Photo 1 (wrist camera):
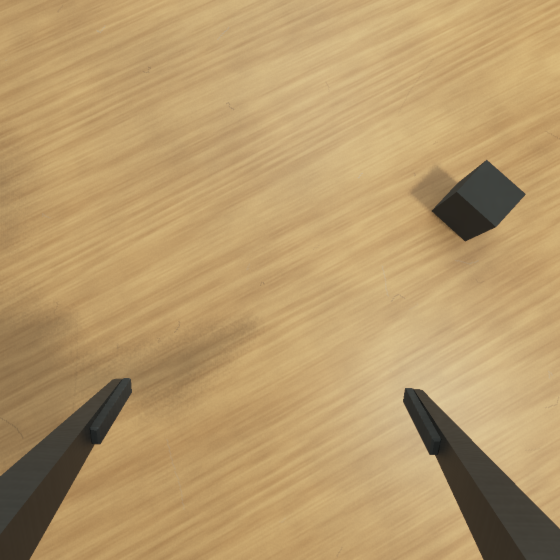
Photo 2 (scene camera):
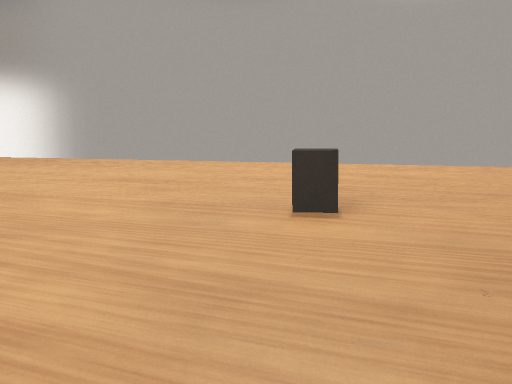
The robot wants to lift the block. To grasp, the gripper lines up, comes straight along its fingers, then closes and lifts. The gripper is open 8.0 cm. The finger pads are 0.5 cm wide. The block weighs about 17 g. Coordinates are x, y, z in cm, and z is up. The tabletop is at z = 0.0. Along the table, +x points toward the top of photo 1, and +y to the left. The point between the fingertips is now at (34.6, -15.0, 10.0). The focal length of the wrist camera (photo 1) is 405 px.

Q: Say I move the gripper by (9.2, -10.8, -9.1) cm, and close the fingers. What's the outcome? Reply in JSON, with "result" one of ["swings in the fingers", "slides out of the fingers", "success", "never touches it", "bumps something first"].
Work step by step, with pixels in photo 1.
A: Open fingertips: (393, 191) and (536, 198)
Their height above the table: 0.9 cm
Way in: clear.
The fingers overlap it by 2.7 cm from their tips.
Width at the pads: 3.4 cm
Once gripped, the pads press on it head-on.
Weight: about 17 g
Center of mass: (475, 203)
The pads can hold that.
Answer: {"result": "success"}
